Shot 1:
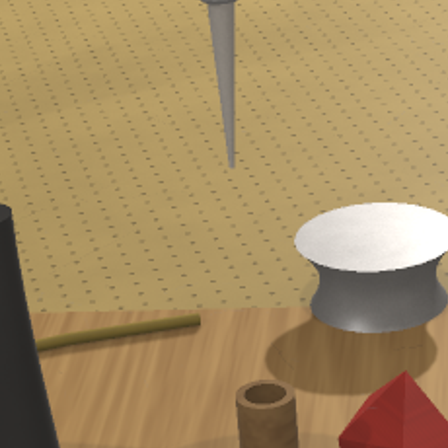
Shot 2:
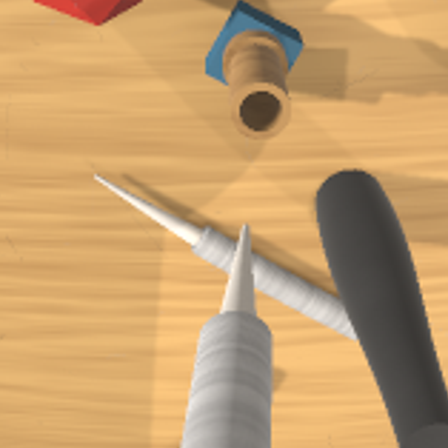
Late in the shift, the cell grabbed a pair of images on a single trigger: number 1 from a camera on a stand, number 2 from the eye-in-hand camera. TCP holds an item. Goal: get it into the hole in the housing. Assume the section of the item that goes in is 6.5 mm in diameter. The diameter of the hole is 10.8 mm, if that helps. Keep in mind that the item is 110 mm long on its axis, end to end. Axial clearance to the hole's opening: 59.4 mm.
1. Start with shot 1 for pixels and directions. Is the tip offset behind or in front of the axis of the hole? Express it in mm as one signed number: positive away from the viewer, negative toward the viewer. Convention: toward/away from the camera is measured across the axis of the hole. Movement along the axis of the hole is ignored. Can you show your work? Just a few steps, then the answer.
Shot 1: tip at (232, 167), hole at (265, 393)
Shot 2: tip at (246, 226), hole at (261, 111)
Let g be the gap along the axis, d the offset away from shot 1's camera, and s the offset to the right in shot 1
s ≈ -3.5 mm
In shot 1 it looks 54.7 mm out along the axis: 0.88 g + 0.48 d = 54.7
In shot 2 it looks -5.5 mm across the axis (right is positive): -1.0 d - 0.02 s = -5.5
Solving: g = 59.1 mm, d = 5.6 mm
So: +5.6
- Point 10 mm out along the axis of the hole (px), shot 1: (262, 358)
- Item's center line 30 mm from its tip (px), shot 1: (223, 45)
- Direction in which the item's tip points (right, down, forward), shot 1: [0.07, 0.89, 0.45]
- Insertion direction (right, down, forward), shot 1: [0.08, 0.86, 0.50]
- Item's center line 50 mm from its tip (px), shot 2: (233, 370)
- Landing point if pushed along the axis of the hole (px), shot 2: (240, 127)
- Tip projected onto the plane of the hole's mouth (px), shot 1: (250, 384)
